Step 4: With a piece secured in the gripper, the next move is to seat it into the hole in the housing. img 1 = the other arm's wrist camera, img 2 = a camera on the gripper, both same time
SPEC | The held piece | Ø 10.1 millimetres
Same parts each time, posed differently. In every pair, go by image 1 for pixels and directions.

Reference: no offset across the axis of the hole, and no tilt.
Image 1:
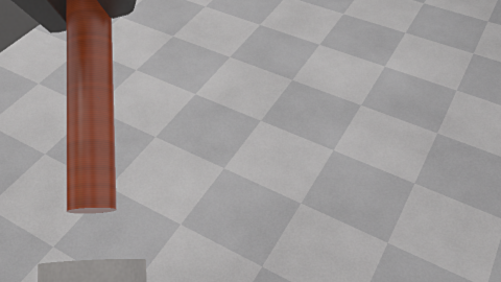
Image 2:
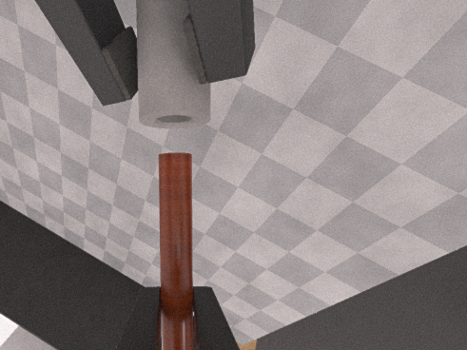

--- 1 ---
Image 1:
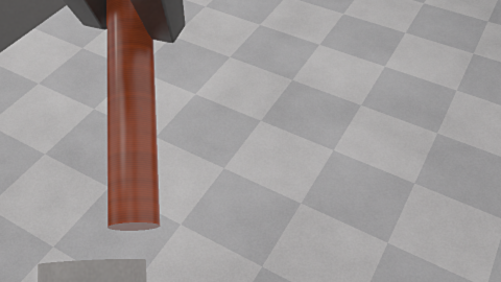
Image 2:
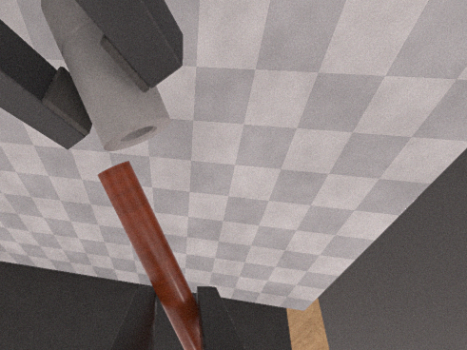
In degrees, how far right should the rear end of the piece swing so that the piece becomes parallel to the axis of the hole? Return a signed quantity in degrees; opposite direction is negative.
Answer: -1.0

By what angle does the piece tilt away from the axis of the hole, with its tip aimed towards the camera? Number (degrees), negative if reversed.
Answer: 3.7
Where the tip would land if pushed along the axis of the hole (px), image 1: [134, 258]
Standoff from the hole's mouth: 6 mm
